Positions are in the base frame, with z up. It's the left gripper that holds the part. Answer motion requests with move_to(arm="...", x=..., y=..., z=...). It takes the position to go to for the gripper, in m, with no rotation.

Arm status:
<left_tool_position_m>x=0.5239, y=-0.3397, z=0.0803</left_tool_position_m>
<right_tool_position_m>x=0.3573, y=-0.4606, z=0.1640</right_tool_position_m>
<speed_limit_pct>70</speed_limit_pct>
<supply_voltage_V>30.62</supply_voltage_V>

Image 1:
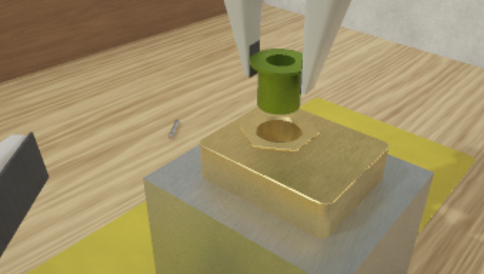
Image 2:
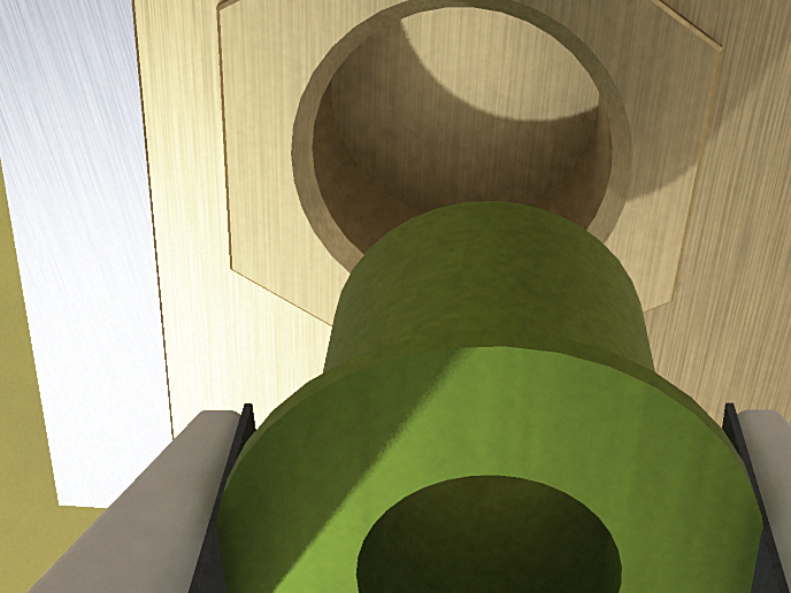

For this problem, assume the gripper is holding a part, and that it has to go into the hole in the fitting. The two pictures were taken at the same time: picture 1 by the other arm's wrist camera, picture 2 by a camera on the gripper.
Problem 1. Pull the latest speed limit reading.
70%
